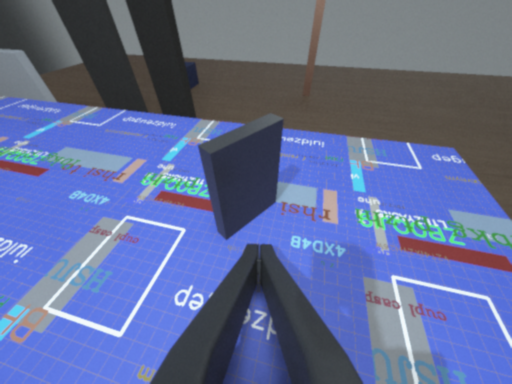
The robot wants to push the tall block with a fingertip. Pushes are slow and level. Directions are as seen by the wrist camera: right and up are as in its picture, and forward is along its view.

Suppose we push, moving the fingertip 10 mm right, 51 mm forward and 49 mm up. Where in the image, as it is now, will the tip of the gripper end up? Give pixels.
(268, 188)

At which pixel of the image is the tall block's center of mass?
(247, 181)

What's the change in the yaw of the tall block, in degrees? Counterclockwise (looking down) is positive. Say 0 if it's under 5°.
25

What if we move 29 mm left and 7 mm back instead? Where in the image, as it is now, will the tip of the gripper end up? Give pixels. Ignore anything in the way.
(216, 260)

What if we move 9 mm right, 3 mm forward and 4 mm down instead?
(272, 262)
